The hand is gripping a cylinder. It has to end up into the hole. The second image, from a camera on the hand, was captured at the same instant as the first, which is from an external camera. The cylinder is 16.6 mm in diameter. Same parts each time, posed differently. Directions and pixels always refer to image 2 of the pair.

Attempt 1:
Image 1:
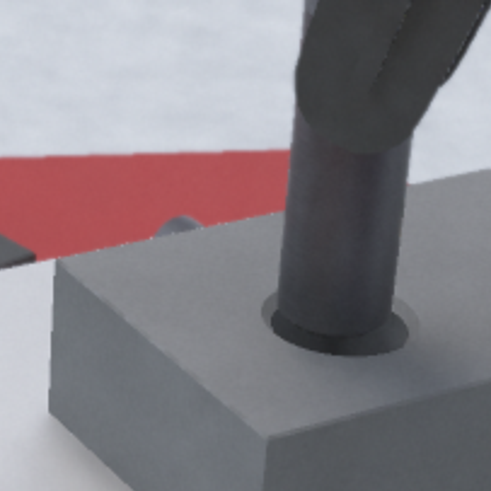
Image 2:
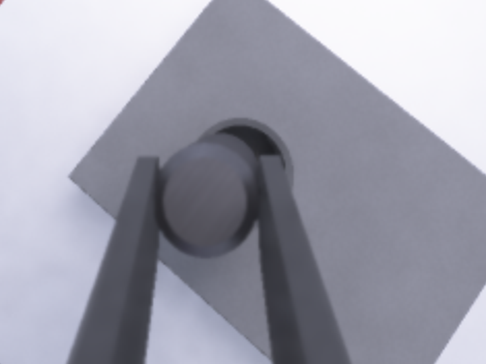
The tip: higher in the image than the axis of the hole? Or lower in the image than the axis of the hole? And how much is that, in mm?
0.2 mm higher

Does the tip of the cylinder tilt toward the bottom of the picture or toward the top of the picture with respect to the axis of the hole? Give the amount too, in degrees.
0.7 degrees up

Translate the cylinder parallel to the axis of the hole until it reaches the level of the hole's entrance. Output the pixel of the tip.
[220, 173]

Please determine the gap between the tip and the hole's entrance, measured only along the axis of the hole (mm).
2.2

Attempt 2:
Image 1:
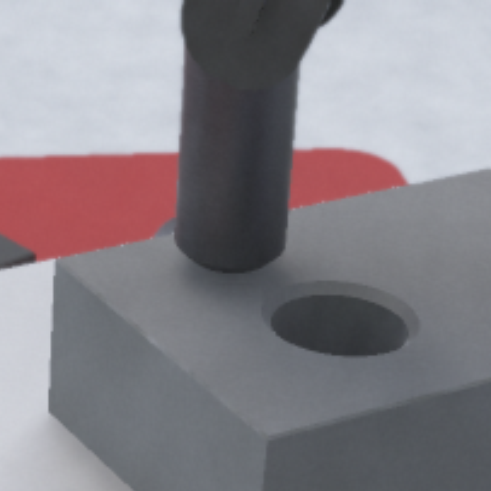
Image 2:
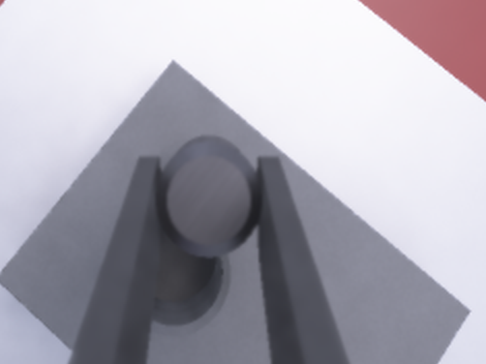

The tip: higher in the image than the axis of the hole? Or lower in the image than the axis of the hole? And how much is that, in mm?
19.6 mm higher

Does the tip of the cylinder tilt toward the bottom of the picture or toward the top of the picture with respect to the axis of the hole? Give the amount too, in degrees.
0.1 degrees down

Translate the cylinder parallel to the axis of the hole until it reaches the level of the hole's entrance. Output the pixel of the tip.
[208, 174]

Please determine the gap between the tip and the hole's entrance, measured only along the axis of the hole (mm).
3.0

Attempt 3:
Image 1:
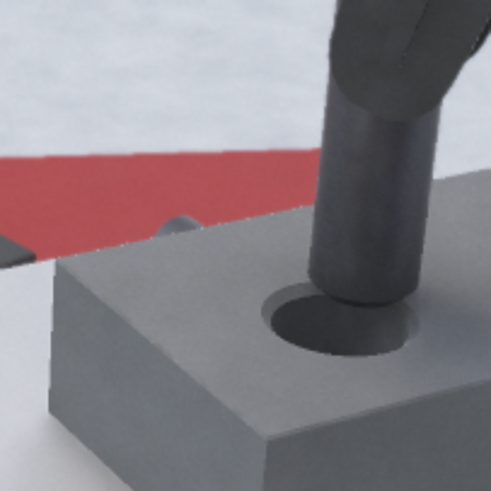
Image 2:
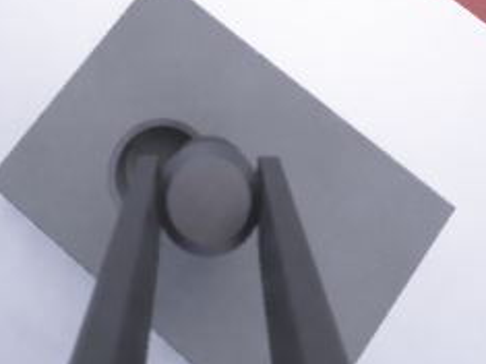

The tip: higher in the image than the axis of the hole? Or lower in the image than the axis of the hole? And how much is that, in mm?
0.2 mm lower

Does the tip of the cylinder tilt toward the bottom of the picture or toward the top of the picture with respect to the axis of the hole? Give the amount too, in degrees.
0.0 degrees

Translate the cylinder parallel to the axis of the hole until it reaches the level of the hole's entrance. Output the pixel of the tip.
[208, 175]

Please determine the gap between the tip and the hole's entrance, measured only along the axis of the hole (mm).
0.1

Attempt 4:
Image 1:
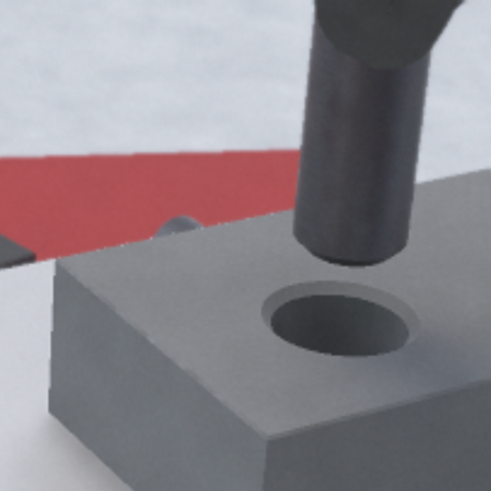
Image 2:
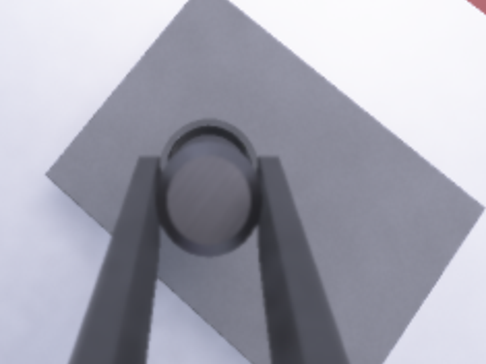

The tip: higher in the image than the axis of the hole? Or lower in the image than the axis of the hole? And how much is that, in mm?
0.0 mm

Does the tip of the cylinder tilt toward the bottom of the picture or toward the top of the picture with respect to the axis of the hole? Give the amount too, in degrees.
0.0 degrees

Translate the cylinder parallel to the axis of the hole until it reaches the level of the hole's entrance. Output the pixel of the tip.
[208, 172]

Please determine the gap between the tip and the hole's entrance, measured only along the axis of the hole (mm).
11.4

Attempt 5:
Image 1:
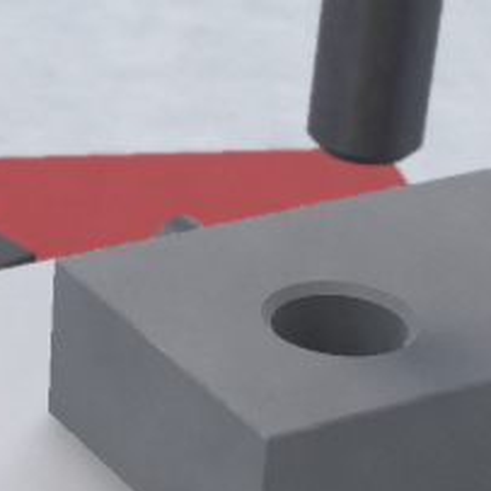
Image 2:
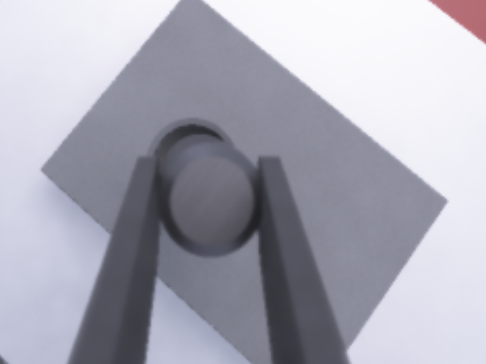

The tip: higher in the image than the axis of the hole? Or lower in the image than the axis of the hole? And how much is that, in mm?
0.1 mm higher

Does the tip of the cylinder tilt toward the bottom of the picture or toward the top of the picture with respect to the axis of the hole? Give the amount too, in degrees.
0.4 degrees up

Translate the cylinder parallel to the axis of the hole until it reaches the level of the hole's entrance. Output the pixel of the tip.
[201, 167]

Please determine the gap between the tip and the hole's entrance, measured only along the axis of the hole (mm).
25.8

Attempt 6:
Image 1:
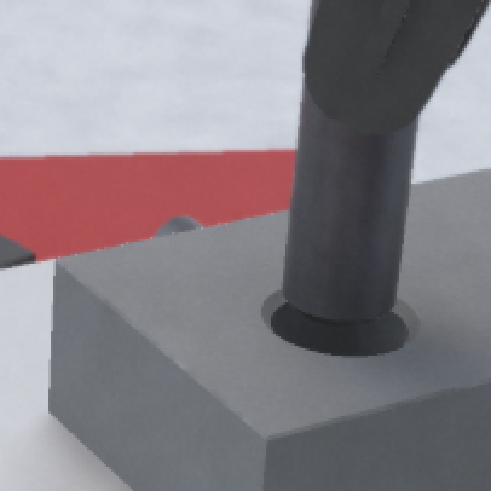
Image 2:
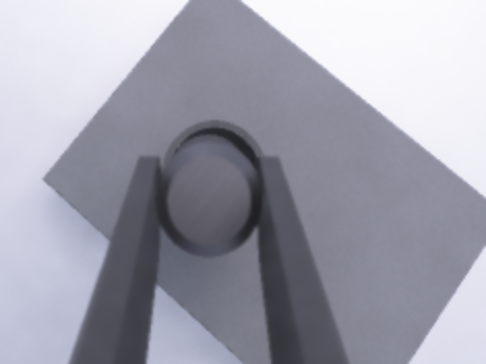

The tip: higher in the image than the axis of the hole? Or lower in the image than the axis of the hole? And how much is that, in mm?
0.3 mm higher

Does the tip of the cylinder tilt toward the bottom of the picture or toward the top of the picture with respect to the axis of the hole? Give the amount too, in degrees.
0.1 degrees up

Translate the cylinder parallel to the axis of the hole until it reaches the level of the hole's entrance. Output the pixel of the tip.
[208, 174]

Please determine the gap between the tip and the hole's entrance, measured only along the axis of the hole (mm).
2.5
